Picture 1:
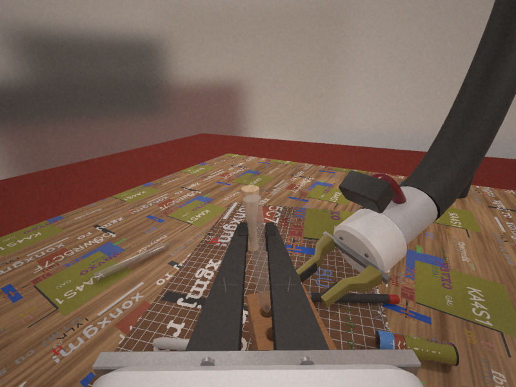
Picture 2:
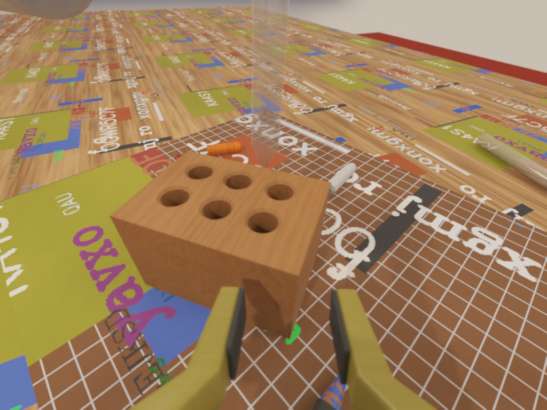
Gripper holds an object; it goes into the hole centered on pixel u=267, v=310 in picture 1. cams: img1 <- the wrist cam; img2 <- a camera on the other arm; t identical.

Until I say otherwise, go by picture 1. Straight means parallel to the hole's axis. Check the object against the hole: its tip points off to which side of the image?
Right

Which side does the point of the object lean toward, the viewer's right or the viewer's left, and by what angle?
The viewer's right, 4°

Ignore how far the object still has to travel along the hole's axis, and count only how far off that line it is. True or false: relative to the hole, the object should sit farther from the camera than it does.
True

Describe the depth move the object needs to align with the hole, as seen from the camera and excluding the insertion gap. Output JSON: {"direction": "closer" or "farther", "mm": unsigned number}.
{"direction": "farther", "mm": 9.5}
